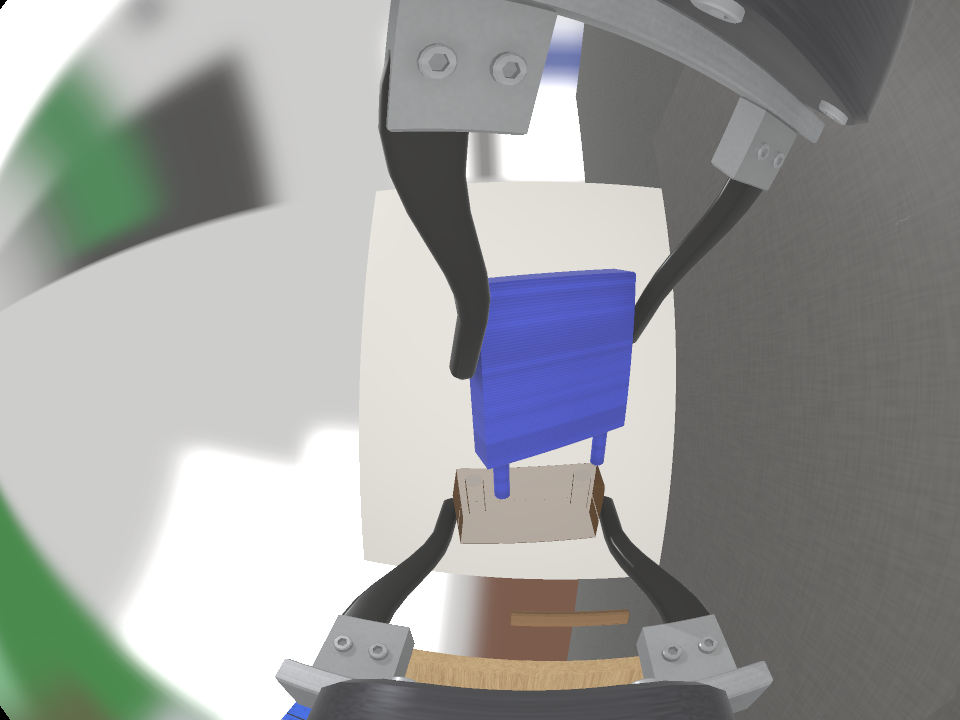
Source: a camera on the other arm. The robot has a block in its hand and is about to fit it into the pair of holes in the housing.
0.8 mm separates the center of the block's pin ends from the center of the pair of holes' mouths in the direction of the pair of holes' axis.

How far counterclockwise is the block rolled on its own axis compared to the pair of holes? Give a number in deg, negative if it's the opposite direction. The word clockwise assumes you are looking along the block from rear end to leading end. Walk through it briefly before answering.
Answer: Across its leading end, its midline runs from (495, 497) to (601, 460)
Matched to the pair of holes, that would run from (490, 481) to (612, 474)
So it's rolled about 24° counterclockwise
=> 24
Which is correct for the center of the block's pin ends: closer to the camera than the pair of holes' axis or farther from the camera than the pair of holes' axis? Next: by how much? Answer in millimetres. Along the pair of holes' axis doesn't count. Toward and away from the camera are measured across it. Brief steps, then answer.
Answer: Leading end at (552, 479), pair of holes at (528, 478)
Gap along the axis ≈ 0.8 mm
Pushed straight in, it lands at (552, 481)
Its miss has a component of 2.0 px closer to the camera
Scale that way ≈ 2.29 px/mm
Offset = 2.0 / 2.29 = 0.9 mm
=> Closer, 0.9 mm
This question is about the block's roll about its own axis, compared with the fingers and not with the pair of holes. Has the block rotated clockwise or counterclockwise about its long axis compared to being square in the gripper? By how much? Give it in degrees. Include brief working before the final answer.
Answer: Across its leading end, its midline runs from (495, 497) to (601, 460)
Square in the fingers, that would run from (495, 497) to (601, 460)
So it's rolled about 0°
=> 0°
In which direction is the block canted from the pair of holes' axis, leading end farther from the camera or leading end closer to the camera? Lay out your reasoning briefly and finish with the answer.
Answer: If it were straight, the block would be seen about 48° from end-on
It's seen about 52° from end-on
Its rear end leans 52 - 48 = 4° farther from the camera, so its leading end points closer to the camera
=> Closer
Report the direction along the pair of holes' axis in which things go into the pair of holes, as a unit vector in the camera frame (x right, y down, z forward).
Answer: [0.06, 0.92, 0.40]
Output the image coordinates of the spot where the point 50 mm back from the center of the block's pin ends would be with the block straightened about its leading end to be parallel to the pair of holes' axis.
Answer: (558, 308)
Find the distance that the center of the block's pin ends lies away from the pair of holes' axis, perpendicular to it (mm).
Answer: 7.0 mm
